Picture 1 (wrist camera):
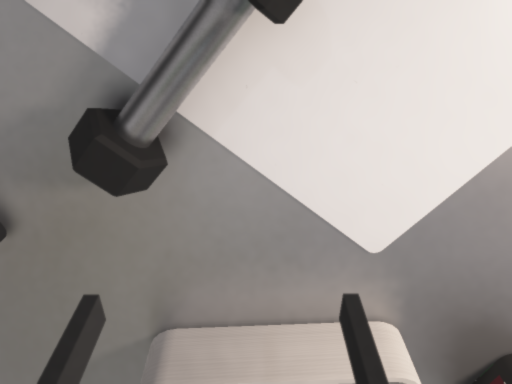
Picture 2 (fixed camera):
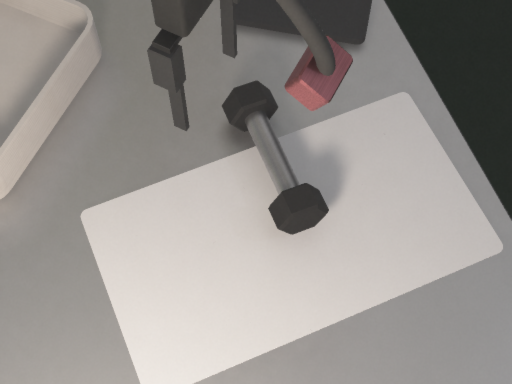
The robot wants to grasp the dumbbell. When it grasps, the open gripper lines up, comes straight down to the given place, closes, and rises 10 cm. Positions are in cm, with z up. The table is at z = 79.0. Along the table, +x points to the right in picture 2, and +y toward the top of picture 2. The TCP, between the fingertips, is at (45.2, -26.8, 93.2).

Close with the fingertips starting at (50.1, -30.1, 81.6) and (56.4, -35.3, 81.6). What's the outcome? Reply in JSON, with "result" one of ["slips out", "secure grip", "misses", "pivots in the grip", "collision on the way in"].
{"result": "pivots in the grip"}
